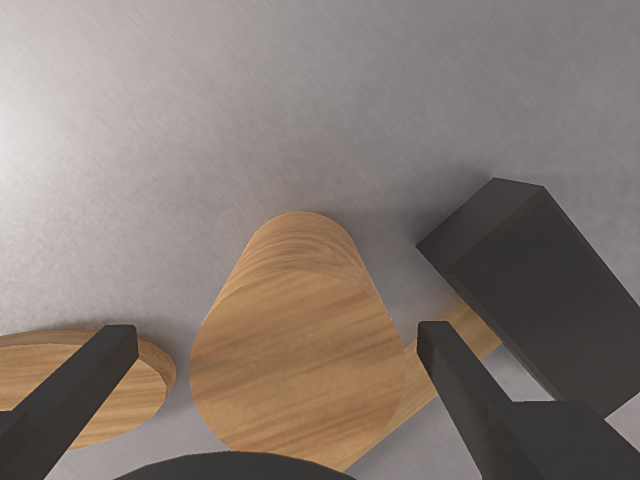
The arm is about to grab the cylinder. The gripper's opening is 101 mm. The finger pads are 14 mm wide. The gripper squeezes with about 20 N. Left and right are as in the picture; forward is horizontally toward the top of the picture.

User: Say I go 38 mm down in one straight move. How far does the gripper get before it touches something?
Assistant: All the way
